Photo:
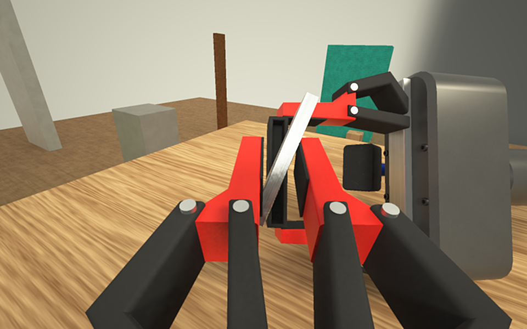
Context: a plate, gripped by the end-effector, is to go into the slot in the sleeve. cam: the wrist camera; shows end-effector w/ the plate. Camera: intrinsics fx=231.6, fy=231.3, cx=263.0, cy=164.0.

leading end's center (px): (279, 163)
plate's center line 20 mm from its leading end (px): (281, 160)
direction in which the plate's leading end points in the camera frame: [0.00, 0.05, 1.00]
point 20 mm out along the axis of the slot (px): (282, 170)

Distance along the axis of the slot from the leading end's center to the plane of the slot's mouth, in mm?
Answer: Unclear when looking along the axis: roughly 0 to 11 mm. A side view would settle it.
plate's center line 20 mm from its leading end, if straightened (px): (283, 160)
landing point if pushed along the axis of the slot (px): (278, 163)

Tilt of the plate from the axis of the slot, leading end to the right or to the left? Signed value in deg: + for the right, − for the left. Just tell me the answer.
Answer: 2

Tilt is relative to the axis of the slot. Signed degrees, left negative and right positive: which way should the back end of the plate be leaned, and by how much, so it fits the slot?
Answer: +2°

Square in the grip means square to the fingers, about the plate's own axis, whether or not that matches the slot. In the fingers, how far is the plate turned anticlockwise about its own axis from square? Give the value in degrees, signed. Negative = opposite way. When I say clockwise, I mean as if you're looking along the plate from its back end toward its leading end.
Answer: -23

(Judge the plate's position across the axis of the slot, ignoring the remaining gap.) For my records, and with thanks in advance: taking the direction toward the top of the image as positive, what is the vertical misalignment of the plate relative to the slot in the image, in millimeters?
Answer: +4.8 mm

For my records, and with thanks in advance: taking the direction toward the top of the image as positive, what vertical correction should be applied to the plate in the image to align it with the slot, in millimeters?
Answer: -4.8 mm

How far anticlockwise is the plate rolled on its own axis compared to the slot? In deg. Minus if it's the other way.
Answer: -23

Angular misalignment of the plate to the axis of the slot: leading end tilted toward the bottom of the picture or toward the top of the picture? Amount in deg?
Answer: 0 degrees
